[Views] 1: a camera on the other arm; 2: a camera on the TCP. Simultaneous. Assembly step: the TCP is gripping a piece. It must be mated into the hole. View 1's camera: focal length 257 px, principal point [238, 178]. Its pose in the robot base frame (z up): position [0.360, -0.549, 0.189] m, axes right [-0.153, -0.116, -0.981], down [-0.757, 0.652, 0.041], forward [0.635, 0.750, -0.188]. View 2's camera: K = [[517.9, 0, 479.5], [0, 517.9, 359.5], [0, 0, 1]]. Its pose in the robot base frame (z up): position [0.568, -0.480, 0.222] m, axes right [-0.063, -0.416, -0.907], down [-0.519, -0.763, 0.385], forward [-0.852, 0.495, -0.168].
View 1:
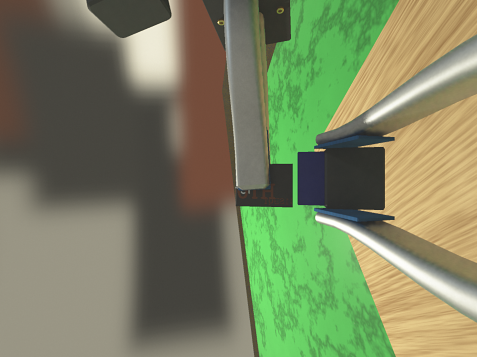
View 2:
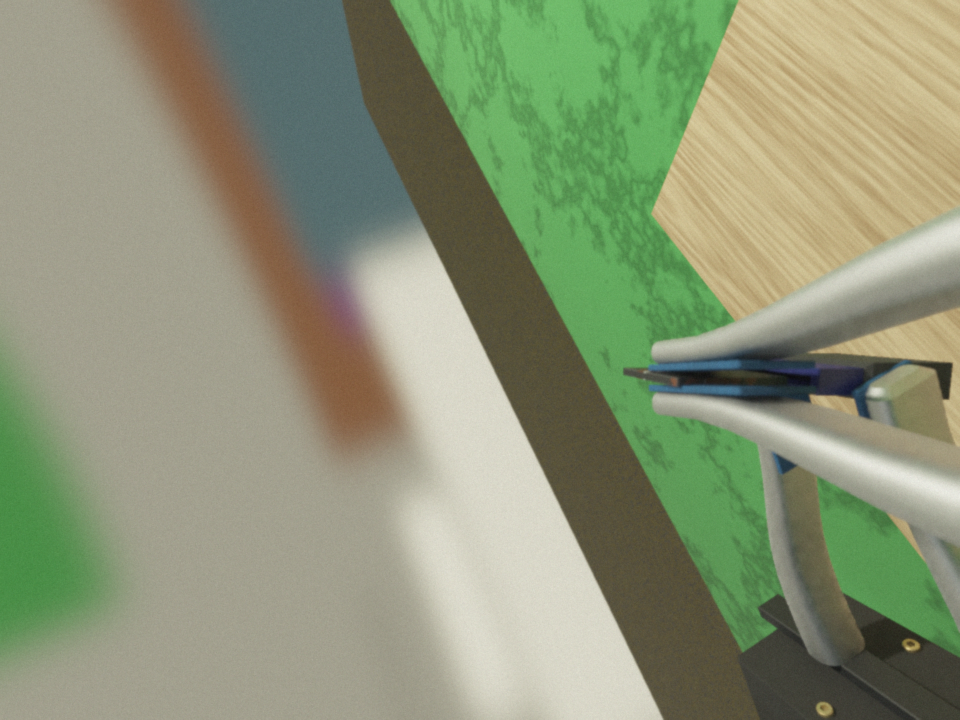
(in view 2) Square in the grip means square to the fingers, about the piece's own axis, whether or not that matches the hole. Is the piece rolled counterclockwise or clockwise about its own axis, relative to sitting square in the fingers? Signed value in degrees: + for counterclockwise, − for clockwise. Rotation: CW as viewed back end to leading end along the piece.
-7

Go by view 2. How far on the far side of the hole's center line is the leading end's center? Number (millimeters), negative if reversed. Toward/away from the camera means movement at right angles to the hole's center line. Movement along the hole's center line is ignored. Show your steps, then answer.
View 2: leading end at [751, 375], hole at [770, 375]
View 1: leading end at [292, 185], hole at [297, 178]
Let g be the gap along the axis, d the offset away from view 2's camera, and s the offset downward in view 2
s ≈ 0.0 mm
In view 2 it looks 4.4 mm out along the axis: 0.71 g + 0.7 d = 4.4
In view 1 it looks 3.8 mm across the axis (down is positive): 0.99 d - 0.13 s = 3.8
Solving: g = 2.4 mm, d = 3.8 mm
=> 3.8

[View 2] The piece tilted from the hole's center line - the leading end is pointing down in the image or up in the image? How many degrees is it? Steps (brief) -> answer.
Leading end at [751, 375]
30 mm back along its center line: [654, 376]
If it were straight, that would be at [654, 376]
The difference has a component of 0.2 px up in the image
At about 3.91 px/mm, that's 0.2 / 3.91 = 0.1 mm
Its back end leans asin(0.1 / 30) = 0° that way
=> 0 degrees
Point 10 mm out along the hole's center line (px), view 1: [278, 178]
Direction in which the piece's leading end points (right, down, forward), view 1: [0.98, 0.00, -0.21]
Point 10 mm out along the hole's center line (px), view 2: [738, 375]
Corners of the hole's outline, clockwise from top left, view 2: [736, 365], [811, 375], [810, 386], [735, 375]
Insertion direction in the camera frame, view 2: [0.97, 0.00, 0.26]
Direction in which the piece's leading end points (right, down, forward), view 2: [0.97, 0.00, 0.26]
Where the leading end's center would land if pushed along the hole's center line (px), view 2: [758, 375]
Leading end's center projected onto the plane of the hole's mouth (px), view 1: [297, 185]

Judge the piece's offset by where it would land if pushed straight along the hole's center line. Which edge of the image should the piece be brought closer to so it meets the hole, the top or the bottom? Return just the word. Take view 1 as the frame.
top

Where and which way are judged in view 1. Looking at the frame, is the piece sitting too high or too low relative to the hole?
Too low
